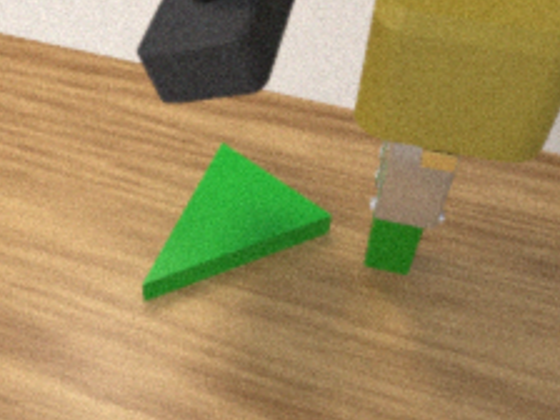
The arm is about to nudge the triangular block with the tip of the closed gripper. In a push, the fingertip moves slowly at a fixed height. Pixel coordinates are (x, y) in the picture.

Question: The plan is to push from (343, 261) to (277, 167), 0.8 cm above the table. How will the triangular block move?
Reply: It slides, and turns counterclockwise by about 55° (seen from above).
